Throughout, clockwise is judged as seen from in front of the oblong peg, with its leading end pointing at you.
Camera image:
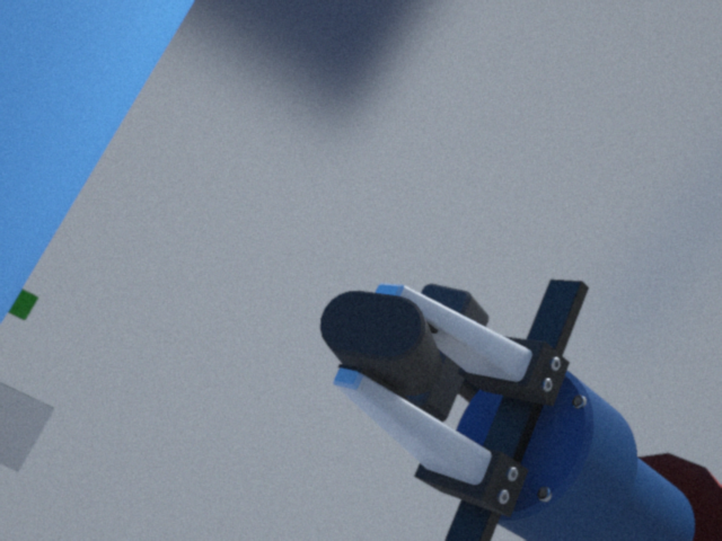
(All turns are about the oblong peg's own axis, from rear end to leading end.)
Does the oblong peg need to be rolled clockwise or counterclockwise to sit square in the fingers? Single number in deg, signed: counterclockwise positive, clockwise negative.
-12
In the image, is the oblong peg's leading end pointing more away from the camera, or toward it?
toward
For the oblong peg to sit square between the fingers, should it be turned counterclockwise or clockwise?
clockwise
